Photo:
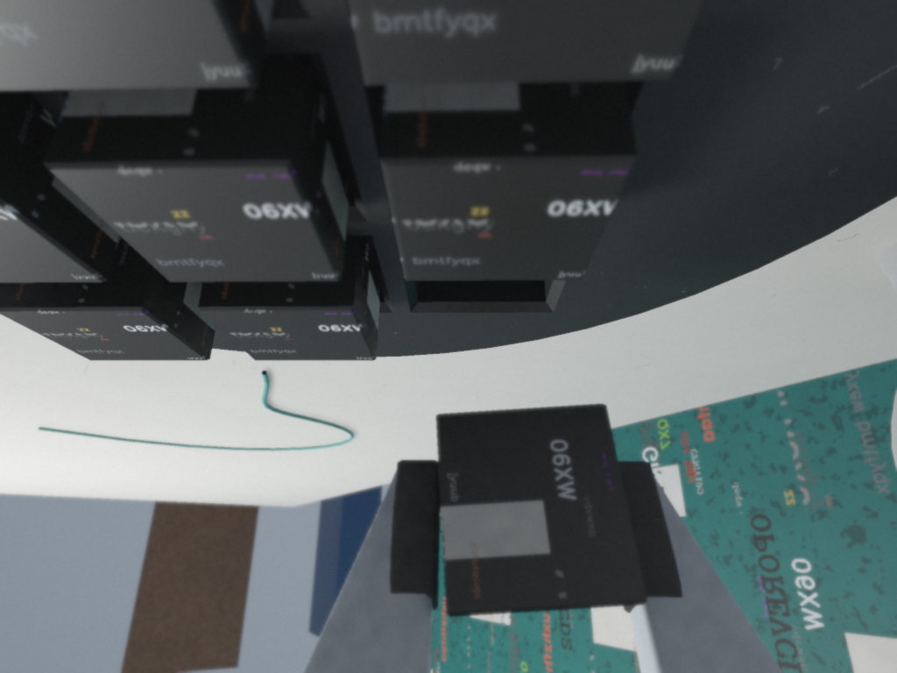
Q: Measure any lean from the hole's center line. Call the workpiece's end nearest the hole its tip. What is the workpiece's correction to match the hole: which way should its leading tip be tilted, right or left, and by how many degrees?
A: Right, 4 degrees
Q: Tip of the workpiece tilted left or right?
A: Left
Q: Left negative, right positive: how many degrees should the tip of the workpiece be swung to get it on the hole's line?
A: 4°
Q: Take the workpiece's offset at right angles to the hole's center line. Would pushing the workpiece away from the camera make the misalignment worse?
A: Yes
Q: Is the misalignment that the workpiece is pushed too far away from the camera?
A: Yes
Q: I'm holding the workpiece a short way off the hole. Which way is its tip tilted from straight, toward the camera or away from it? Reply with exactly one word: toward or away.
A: away
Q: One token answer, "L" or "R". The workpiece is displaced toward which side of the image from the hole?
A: R
